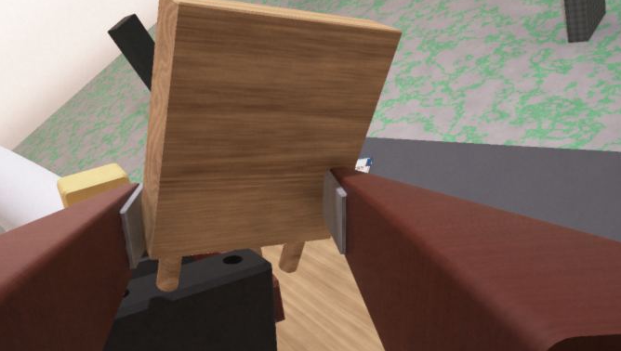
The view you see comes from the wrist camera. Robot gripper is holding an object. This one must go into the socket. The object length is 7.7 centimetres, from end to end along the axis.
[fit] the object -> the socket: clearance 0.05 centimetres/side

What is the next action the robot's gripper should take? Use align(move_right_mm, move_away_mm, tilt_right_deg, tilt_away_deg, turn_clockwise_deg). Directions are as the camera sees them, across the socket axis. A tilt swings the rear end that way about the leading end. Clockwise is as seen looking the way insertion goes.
align(-16.7, 13.2, -14, 13, -2)
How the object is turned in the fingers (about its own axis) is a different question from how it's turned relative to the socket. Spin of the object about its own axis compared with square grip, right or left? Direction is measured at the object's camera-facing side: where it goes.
right
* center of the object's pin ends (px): (230, 276)
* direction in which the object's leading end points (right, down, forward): [-0.17, 0.84, 0.51]
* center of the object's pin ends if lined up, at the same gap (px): (177, 265)
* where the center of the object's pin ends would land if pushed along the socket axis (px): (231, 288)
